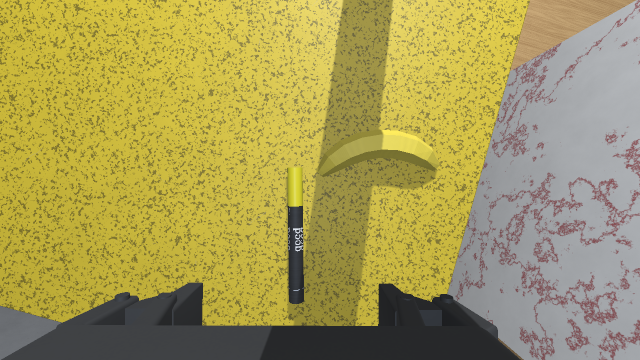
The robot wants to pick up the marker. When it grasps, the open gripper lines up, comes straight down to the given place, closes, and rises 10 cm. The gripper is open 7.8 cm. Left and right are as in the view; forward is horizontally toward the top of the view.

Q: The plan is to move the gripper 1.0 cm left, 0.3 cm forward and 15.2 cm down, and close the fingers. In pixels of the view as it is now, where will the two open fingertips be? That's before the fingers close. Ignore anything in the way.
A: (256, 232) and (332, 232)

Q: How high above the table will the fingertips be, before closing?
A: 1.5 cm

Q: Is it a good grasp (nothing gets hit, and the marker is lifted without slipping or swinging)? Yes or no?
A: No
